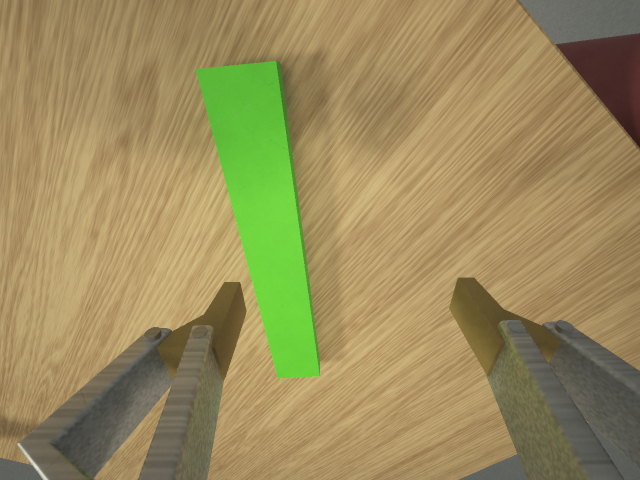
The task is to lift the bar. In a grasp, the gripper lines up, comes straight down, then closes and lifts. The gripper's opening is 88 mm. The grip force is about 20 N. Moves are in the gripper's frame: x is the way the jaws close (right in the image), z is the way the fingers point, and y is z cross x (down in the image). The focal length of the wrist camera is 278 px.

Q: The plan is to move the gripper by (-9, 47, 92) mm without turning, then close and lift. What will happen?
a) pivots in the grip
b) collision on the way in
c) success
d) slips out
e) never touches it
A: b

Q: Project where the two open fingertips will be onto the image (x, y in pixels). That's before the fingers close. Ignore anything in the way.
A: (269, 262) and (380, 260)

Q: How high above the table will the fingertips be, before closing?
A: 10 mm

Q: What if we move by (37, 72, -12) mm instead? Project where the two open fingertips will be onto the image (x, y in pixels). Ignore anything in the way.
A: (331, 416) and (503, 414)

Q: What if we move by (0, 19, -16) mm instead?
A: (241, 360) and (459, 357)
